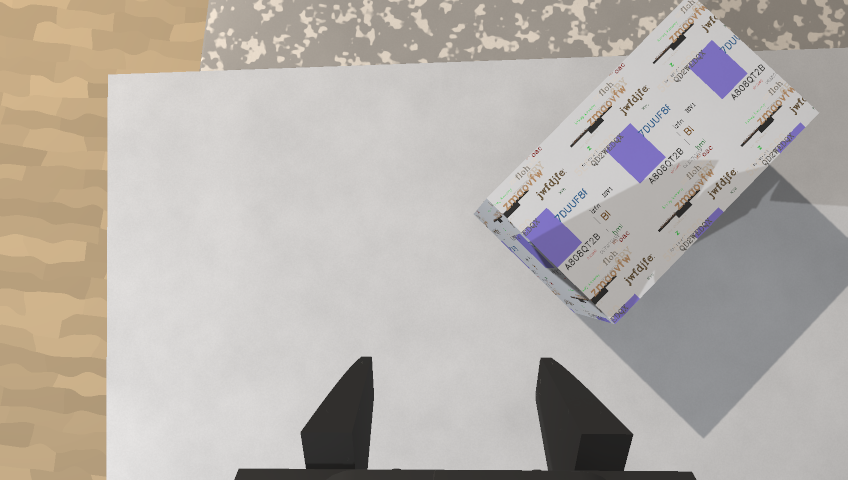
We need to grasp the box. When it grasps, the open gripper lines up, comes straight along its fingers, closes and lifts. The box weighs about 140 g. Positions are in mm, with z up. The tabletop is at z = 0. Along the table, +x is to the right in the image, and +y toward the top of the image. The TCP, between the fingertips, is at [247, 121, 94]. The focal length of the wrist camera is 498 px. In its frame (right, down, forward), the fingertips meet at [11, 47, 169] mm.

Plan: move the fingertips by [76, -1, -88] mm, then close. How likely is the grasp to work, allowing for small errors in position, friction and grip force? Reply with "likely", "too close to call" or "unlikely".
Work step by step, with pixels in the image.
Open fingertips: [539, 343] and [647, 343]
Their height above the table: 6 mm
Way in: clear.
Between the pads: nothing. They close 9 mm to the side of it.
Answer: unlikely
